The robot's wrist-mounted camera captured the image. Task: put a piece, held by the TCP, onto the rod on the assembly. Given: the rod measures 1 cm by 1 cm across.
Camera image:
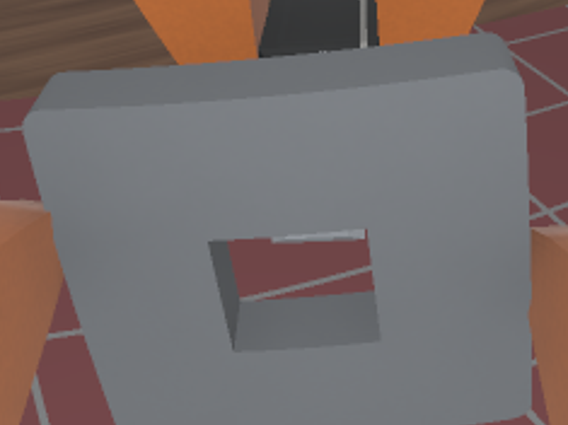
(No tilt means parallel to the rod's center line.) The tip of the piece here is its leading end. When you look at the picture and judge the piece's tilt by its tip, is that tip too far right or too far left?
The tip is too far left.
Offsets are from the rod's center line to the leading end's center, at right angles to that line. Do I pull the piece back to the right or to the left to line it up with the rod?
right
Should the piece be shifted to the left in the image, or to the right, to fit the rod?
It should be shifted to the right.
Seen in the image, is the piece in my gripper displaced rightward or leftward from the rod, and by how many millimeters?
Leftward, 1.2 mm
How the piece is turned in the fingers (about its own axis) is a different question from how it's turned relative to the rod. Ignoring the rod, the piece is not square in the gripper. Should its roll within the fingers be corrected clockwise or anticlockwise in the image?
Clockwise
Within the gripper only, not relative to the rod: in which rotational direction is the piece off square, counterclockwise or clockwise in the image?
Counterclockwise
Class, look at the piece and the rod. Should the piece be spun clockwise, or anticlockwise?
clockwise
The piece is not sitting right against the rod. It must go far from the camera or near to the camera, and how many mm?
Near to the camera, by 2.4 mm.
